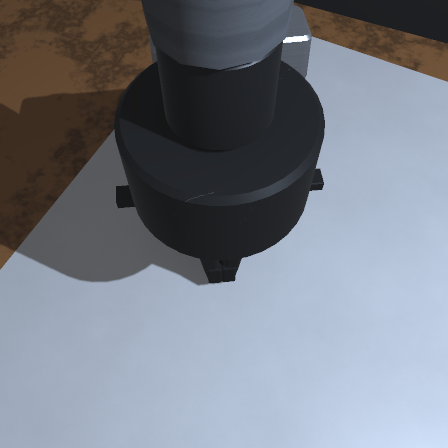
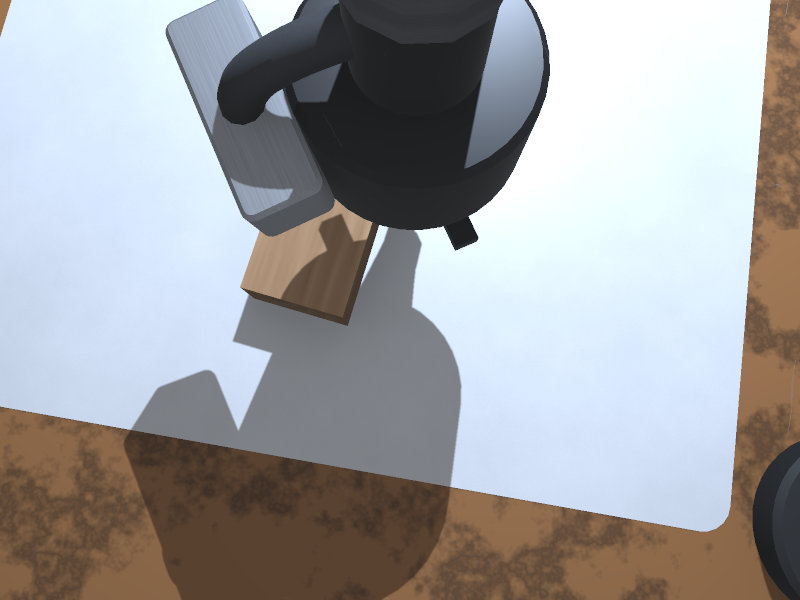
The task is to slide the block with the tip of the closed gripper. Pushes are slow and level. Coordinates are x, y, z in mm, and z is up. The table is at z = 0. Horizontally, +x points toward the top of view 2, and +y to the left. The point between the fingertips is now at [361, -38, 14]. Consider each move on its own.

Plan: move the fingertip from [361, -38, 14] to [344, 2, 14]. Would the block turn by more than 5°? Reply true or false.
true

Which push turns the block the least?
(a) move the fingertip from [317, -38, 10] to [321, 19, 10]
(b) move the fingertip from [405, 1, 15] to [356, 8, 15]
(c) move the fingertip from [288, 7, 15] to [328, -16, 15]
(b)

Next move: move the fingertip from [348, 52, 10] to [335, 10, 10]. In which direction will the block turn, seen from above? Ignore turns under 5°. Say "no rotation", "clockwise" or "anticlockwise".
anticlockwise

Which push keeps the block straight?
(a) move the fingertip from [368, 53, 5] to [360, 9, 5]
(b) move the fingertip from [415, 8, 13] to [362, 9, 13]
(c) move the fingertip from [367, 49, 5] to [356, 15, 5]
(b)
